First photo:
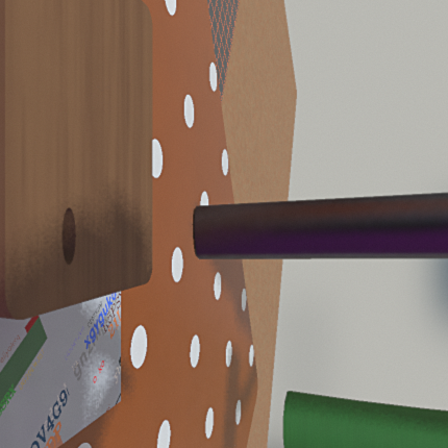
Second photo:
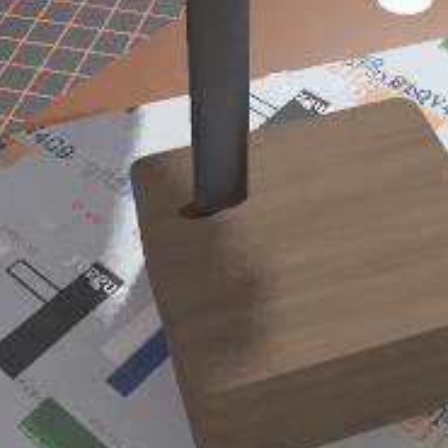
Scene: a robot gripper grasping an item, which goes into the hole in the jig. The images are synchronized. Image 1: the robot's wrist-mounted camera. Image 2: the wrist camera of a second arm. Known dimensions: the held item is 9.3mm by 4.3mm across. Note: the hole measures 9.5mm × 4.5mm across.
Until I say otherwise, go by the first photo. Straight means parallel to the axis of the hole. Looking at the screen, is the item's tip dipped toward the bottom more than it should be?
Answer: Yes
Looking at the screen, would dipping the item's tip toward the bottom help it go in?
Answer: No
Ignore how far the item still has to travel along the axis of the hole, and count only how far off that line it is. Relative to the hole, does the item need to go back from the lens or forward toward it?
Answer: Forward toward the lens, 14 mm.
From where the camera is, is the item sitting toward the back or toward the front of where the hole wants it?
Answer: back
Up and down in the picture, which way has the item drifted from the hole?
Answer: Up
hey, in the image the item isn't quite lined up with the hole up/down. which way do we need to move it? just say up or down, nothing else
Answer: down
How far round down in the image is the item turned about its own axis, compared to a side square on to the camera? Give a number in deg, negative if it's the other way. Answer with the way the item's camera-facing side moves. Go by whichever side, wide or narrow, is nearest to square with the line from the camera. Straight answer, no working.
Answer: +0.8
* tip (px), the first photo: (195, 232)
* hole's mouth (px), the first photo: (69, 236)
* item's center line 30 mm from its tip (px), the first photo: (400, 226)
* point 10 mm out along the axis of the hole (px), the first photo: (124, 237)
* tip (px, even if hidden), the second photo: (221, 202)
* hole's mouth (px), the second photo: (203, 208)
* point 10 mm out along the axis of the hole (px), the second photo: (199, 172)
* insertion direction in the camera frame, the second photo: [0.02, 0.72, 0.70]
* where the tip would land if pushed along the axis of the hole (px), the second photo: (225, 264)
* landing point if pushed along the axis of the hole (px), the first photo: (106, 231)
